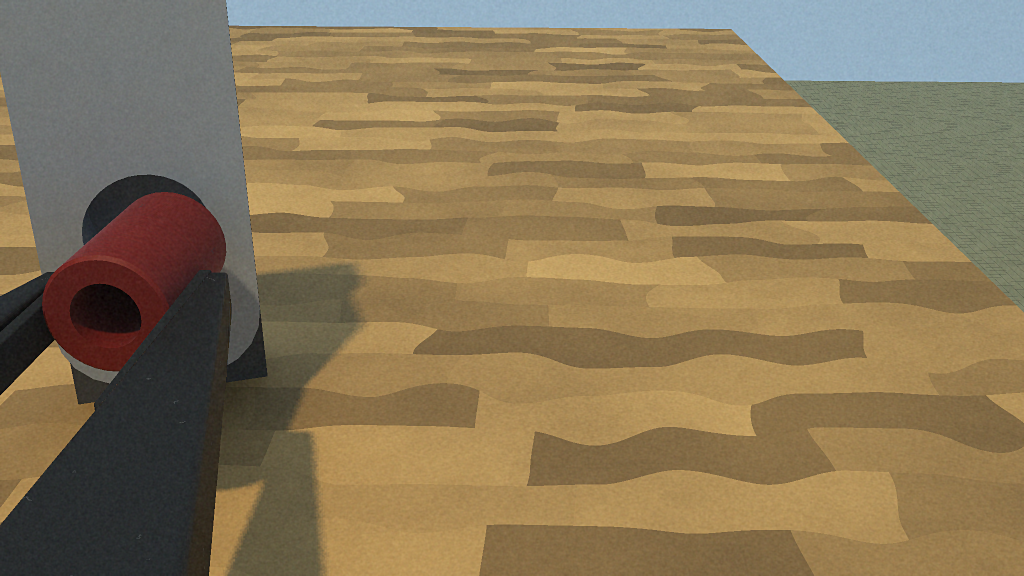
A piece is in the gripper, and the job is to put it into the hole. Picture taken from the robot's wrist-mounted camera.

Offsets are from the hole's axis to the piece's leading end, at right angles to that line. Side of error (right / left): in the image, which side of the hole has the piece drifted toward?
Right

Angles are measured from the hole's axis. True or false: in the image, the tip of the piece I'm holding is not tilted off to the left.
True

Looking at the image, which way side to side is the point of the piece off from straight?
Right

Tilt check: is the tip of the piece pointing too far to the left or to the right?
right
